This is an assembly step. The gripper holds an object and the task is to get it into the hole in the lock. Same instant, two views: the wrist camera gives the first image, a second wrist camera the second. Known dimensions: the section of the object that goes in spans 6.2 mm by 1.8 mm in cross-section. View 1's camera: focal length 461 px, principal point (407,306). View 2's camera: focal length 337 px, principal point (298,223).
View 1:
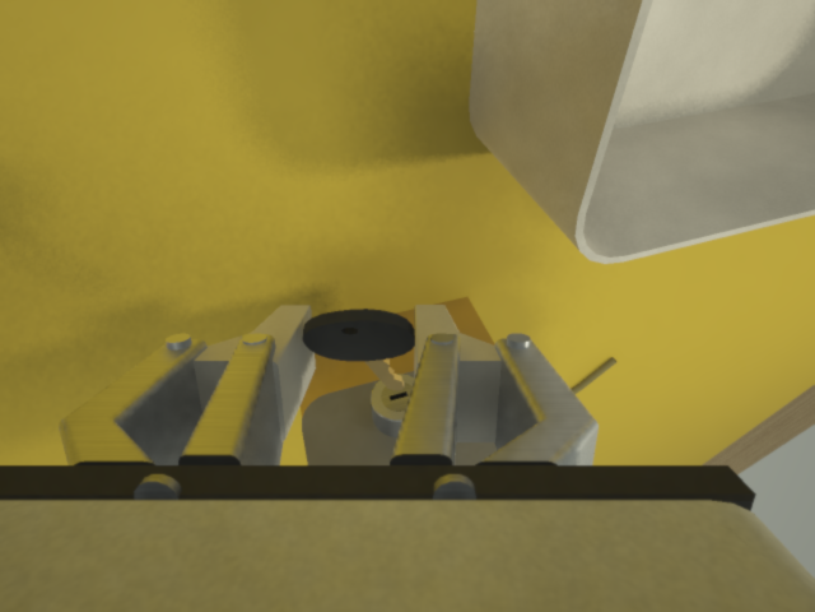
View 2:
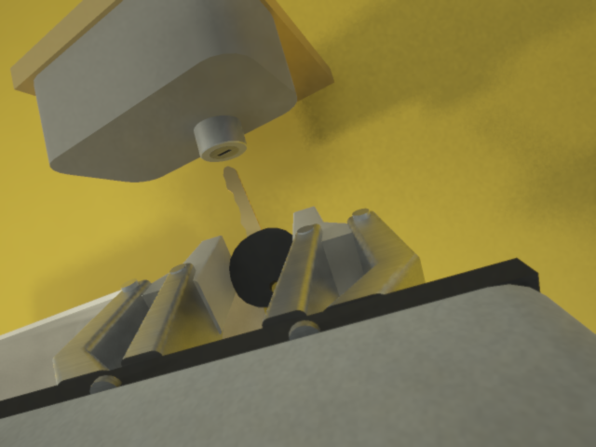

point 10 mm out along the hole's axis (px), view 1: (398,379)
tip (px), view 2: (226,168)
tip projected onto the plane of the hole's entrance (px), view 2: (222,152)
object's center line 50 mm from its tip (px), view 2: (271,276)
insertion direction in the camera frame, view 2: [-0.28, -0.95, 0.13]
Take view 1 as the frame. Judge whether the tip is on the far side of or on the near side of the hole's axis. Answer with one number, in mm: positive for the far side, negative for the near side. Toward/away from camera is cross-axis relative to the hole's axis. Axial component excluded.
-1.3
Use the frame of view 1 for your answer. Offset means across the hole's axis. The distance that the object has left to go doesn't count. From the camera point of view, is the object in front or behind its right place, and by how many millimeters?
In front, 1.3 mm
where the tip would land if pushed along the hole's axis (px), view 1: (399,399)
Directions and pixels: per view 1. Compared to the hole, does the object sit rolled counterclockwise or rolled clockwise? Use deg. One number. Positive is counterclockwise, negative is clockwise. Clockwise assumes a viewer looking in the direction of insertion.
-18
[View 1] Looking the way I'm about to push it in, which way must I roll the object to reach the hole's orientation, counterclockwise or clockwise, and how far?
Counterclockwise, 18°.
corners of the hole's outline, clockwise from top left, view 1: (388,396), (406,391), (408,396), (390,401)
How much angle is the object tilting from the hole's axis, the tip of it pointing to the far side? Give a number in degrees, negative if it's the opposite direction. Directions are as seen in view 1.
18
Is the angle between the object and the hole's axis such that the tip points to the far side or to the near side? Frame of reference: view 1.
far side
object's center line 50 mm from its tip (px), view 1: (355,331)
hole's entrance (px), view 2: (224,152)
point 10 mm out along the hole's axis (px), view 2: (230,175)
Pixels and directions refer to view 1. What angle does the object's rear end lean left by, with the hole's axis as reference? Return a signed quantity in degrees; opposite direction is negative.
12
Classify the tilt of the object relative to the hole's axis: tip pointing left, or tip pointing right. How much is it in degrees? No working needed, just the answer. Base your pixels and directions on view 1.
right, 12 deg
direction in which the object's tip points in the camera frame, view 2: [-0.40, -0.80, 0.45]
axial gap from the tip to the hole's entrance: 7.0 mm
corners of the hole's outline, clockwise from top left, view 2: (216,155), (229,149), (232,150), (219,156)
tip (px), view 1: (399,387)
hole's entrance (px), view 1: (398,396)
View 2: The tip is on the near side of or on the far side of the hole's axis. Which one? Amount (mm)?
near side, 1.1 mm
